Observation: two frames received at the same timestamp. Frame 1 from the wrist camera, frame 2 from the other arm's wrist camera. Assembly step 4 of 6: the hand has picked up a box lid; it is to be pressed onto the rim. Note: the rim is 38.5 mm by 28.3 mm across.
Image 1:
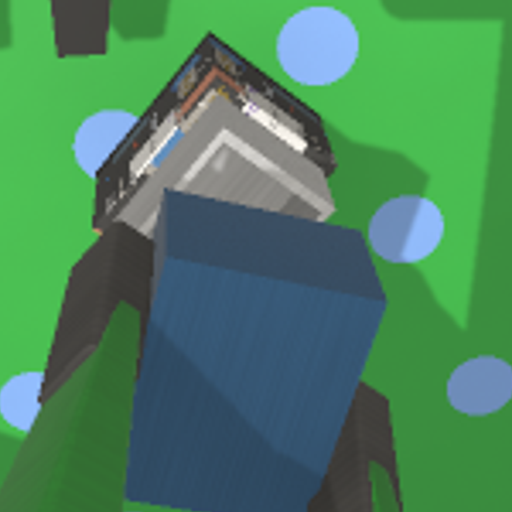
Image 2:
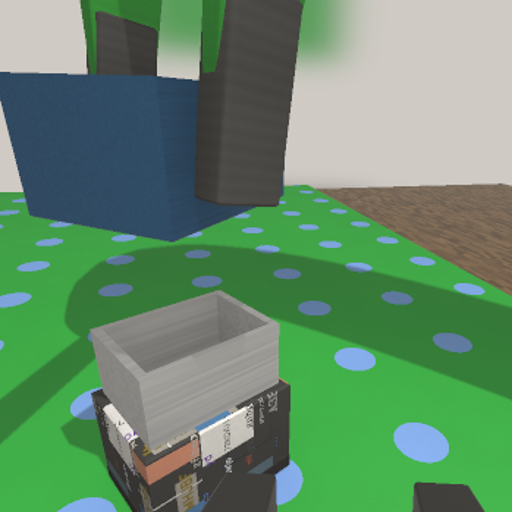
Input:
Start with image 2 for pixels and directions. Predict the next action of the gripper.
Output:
Roll the box lid 23.8° clockwise, as seen from its back end. Then push it straight on.
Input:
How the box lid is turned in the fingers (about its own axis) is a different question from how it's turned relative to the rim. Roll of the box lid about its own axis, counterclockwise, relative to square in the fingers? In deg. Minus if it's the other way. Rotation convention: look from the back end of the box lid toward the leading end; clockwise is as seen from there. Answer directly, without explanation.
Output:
+23.8
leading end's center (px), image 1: (230, 320)
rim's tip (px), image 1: (219, 240)
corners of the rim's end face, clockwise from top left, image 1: (224, 127), (335, 208), (215, 342), (104, 271)
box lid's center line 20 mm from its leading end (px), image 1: (237, 385)
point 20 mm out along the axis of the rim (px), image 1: (225, 289)
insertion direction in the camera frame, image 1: [-0.07, -0.44, 0.90]
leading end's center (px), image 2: (174, 205)
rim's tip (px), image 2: (187, 326)
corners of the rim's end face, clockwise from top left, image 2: (89, 329), (219, 289), (279, 323), (138, 381)
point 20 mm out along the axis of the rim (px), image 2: (180, 253)
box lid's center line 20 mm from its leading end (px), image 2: (164, 107)
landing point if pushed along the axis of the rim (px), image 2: (186, 326)
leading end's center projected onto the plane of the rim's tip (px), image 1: (220, 239)
